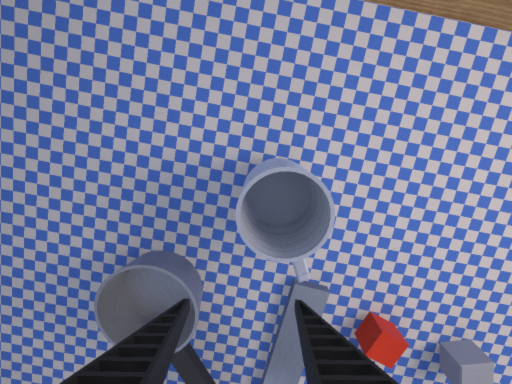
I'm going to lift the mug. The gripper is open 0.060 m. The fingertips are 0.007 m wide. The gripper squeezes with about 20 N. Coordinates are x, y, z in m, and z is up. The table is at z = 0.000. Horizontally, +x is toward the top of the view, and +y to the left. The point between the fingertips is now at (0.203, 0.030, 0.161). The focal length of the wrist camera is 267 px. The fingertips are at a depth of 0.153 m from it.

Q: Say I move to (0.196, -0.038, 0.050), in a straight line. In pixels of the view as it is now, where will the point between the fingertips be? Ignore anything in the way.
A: (319, 242)

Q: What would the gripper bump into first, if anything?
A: The mug
